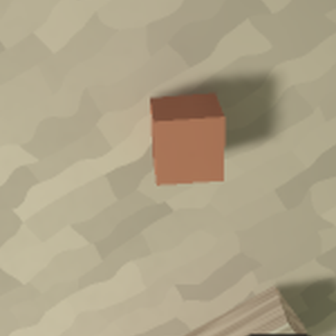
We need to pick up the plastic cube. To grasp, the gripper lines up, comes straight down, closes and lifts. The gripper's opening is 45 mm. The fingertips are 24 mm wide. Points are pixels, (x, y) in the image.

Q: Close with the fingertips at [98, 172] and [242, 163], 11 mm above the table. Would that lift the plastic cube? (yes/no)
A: yes
